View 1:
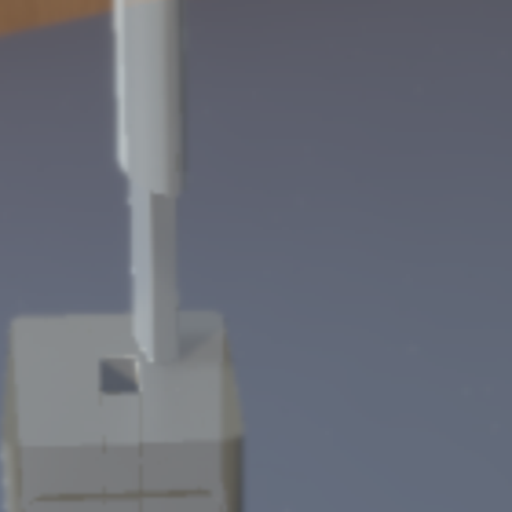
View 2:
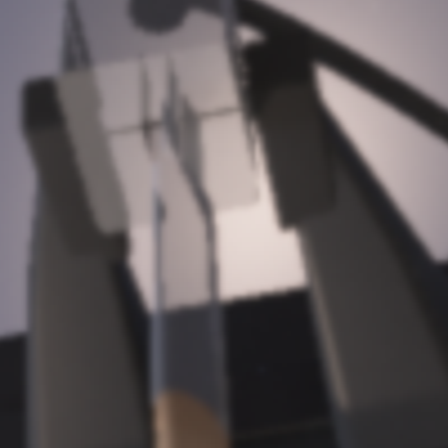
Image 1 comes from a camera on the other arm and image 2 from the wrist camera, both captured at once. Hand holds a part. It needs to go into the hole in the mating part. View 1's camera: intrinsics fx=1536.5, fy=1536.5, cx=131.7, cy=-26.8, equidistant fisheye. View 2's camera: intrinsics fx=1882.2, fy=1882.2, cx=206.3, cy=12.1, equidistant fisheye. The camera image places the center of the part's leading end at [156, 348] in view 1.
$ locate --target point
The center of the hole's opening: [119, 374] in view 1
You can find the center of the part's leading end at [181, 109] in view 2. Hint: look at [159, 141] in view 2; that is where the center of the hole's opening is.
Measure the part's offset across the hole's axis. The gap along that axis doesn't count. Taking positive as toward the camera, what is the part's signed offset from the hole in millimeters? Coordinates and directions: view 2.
+3.4 mm
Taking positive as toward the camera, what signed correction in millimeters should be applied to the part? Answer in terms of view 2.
-3.4 mm
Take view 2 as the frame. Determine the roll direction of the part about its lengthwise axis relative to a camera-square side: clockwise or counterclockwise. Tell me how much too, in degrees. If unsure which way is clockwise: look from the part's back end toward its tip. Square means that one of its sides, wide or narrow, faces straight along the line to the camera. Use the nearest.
Counterclockwise, 26°
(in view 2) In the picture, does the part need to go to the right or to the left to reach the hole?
It needs to go to the left.
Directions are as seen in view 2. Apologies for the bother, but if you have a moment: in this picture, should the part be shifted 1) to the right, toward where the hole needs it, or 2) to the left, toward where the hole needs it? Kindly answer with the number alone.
2
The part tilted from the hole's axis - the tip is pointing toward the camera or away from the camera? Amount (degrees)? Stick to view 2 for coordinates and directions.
0°
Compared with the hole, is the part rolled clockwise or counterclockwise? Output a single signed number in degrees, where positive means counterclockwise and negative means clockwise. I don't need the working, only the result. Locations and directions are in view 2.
16
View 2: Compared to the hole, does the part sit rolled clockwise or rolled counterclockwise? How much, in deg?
Counterclockwise, 16°
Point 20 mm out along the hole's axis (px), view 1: [111, 87]
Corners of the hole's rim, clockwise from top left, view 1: [100, 357], [137, 356], [140, 391], [101, 393]
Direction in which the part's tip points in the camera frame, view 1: [0.02, 0.96, 0.27]
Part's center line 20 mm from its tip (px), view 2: [186, 248]
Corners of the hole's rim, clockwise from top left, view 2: [139, 121], [168, 116], [179, 160], [151, 166]
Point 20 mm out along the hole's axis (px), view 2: [162, 280]
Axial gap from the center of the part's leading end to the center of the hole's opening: 0.2 mm
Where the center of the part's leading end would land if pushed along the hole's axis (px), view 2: [181, 108]
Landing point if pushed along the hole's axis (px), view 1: [156, 351]
